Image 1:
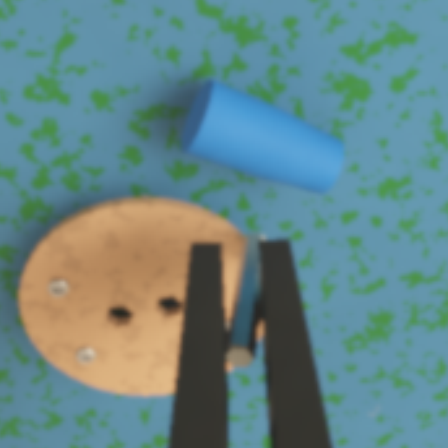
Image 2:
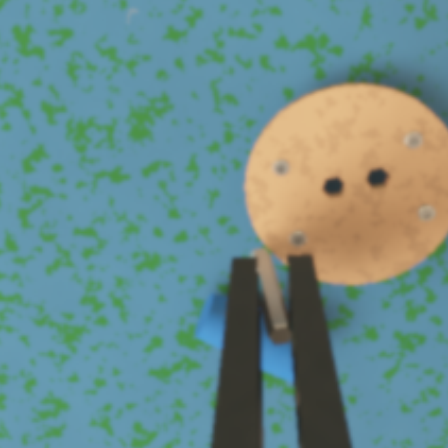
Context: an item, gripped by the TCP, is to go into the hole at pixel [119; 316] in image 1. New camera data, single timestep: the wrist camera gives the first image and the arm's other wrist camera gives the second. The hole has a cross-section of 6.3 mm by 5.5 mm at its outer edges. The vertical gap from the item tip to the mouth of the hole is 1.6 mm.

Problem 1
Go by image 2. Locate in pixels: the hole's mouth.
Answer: (378, 178)
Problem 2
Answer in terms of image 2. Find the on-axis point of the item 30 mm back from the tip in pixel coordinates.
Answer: (280, 334)
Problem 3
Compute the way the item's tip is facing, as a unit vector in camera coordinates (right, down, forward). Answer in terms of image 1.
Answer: [0.12, -0.41, 0.91]
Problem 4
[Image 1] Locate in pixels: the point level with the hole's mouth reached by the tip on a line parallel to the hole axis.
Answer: (255, 237)
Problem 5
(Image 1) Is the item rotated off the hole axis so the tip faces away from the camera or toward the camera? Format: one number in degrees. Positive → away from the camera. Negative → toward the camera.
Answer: 0
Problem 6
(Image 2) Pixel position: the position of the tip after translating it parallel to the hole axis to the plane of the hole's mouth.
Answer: (259, 253)
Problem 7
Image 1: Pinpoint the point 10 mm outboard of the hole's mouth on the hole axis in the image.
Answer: (115, 352)
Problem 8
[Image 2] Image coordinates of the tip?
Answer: (259, 256)
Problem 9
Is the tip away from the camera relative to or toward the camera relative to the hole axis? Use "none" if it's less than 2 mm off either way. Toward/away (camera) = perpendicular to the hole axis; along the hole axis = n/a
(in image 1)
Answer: Toward
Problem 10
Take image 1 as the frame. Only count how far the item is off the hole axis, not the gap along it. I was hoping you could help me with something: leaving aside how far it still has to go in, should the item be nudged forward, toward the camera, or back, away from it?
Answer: back
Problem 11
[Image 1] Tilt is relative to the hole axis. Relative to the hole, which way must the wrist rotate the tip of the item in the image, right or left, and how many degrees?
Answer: Left, 9 degrees
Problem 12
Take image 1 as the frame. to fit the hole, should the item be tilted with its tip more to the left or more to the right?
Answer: left
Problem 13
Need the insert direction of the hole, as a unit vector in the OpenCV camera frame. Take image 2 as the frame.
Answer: [0.00, -0.28, 0.96]
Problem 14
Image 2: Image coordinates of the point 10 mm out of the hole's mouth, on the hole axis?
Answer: (385, 197)
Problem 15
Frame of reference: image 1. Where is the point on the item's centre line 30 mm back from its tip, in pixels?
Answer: (239, 356)
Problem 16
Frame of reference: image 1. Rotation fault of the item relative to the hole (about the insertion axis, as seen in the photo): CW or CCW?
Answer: CW
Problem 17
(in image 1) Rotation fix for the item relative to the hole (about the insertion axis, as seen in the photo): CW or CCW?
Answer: CCW
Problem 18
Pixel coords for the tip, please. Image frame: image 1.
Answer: (256, 242)
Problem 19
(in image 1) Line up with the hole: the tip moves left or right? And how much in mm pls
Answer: Left, 28 mm
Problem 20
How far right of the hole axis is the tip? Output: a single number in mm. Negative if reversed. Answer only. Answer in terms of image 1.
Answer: +28
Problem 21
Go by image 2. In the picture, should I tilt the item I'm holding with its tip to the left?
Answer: No
